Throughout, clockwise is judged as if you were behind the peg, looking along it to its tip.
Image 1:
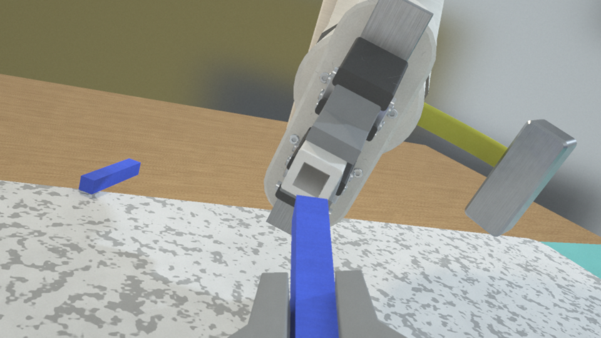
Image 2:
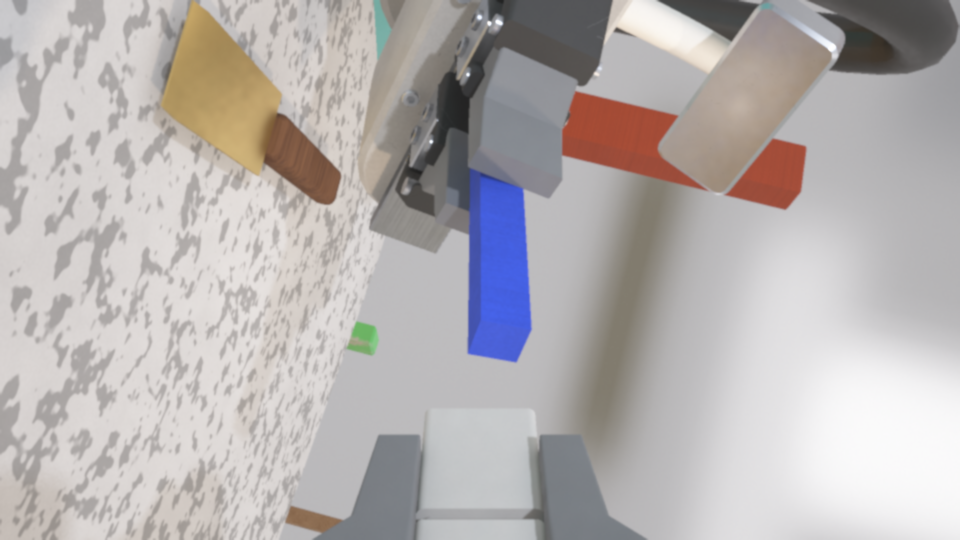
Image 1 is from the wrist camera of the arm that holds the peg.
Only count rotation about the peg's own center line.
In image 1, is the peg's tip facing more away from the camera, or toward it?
Away
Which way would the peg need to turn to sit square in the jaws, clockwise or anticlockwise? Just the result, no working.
Anticlockwise
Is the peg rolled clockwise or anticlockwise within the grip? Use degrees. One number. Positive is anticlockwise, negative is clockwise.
-11
